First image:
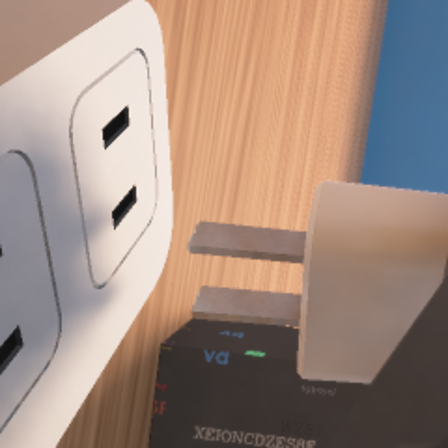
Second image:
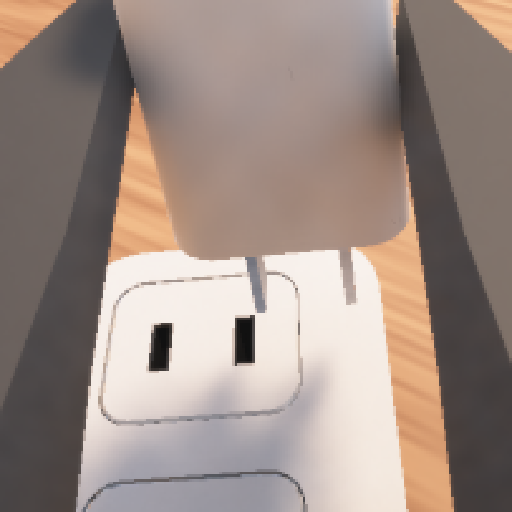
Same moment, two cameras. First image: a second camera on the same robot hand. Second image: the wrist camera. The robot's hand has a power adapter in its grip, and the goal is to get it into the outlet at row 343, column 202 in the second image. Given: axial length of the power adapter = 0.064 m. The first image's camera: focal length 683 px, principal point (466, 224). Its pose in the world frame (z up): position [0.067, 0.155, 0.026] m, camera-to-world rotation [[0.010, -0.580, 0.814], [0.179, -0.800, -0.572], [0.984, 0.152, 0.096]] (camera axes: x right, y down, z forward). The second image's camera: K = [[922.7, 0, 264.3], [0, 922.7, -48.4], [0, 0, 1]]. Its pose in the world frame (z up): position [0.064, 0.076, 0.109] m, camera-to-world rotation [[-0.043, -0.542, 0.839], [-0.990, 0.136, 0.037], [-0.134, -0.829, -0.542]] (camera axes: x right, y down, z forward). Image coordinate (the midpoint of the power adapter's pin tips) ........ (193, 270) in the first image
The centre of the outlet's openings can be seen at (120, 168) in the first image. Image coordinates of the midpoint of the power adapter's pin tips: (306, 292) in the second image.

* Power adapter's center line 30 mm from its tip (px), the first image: (388, 287)
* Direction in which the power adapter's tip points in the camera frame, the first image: [-0.98, -0.11, -0.16]
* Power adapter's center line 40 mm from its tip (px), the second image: (267, 66)
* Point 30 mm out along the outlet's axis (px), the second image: (163, 207)
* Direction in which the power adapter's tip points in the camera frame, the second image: [0.14, 0.87, 0.48]
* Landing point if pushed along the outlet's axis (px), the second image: (312, 331)
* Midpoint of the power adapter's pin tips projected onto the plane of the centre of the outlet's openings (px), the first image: (132, 261)
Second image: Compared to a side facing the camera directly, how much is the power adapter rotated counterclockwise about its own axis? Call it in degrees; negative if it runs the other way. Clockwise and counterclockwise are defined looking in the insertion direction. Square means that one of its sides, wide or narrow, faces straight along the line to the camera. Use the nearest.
-6
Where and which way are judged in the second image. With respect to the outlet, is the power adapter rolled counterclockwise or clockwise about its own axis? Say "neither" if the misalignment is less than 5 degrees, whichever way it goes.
neither
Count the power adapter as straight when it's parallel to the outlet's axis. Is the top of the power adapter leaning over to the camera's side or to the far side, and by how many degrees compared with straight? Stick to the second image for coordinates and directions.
To the far side, 4 degrees.
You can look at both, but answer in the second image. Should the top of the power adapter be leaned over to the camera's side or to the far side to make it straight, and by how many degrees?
To the camera's side, 4 degrees.
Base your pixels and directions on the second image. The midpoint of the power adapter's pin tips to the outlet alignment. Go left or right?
Left
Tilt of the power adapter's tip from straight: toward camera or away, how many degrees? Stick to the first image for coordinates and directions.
Toward, 3°
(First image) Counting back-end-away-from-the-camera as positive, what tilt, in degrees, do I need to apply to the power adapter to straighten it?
-3 degrees
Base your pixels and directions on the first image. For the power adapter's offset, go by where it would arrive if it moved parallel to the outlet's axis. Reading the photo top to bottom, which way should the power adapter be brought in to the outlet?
Toward the top
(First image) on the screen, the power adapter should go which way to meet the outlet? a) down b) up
b
